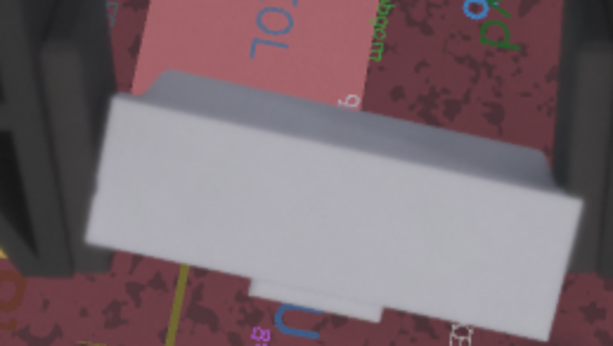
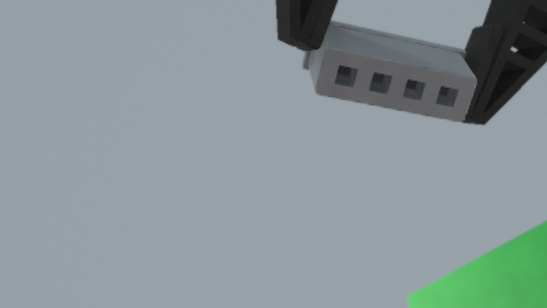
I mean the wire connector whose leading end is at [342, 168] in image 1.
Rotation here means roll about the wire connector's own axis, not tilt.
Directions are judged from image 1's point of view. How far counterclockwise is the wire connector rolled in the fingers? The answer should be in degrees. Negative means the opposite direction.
-13
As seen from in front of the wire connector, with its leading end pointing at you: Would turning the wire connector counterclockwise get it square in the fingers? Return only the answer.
no
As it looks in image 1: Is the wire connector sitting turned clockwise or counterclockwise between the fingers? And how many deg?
clockwise, 13°
